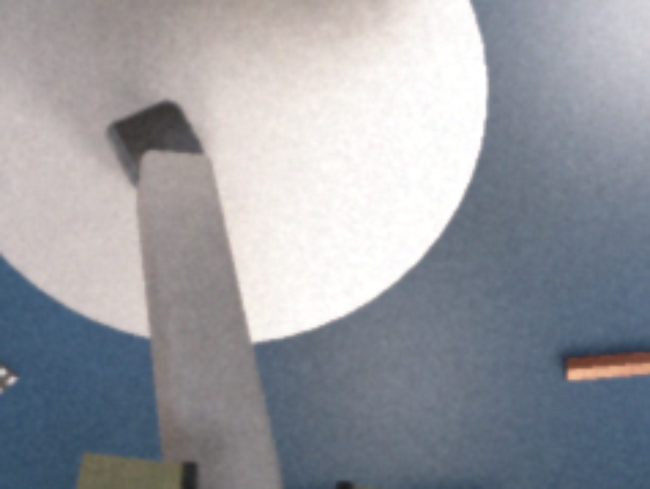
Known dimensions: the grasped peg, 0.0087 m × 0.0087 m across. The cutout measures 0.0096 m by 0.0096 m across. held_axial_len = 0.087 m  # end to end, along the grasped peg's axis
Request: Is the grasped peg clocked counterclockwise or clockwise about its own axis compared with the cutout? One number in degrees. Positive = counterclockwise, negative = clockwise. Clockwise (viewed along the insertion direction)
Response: -33
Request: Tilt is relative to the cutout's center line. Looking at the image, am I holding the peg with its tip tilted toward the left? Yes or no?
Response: Yes
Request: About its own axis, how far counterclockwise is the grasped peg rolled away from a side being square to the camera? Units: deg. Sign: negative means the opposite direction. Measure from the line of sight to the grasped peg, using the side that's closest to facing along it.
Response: -15
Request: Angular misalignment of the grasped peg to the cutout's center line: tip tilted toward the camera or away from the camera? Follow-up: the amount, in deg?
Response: Toward, 1°
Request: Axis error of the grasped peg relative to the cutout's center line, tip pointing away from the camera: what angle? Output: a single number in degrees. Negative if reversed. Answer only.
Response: -1
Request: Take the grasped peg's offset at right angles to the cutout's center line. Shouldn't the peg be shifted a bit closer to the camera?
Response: Yes
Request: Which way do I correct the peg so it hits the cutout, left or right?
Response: left
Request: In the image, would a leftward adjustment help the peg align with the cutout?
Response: Yes
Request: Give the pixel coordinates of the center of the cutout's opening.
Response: (156, 146)
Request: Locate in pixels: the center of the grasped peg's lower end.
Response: (173, 183)
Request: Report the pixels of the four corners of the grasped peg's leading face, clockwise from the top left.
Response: (142, 149), (213, 155), (203, 216), (134, 211)
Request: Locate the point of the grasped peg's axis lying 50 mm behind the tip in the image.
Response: (217, 457)
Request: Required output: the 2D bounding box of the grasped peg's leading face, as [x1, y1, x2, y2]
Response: [134, 149, 213, 216]
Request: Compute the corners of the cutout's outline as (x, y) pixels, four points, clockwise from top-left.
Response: (104, 129), (174, 99), (207, 164), (139, 192)
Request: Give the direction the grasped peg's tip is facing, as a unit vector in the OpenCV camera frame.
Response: [-0.13, -0.57, 0.81]
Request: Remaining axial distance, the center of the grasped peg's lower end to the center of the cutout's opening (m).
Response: 0.003 m
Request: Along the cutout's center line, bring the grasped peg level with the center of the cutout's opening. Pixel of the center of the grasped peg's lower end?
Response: (175, 172)
